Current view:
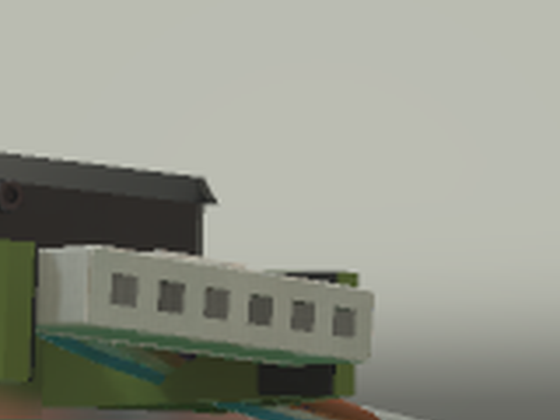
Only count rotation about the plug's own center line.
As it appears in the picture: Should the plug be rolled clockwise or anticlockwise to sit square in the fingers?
Anticlockwise

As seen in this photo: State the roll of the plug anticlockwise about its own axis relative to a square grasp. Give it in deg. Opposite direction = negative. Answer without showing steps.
-3

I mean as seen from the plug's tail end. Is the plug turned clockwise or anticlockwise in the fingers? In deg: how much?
3° anticlockwise

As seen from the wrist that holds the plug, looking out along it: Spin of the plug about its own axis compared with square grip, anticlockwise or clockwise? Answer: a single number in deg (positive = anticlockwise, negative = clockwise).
3
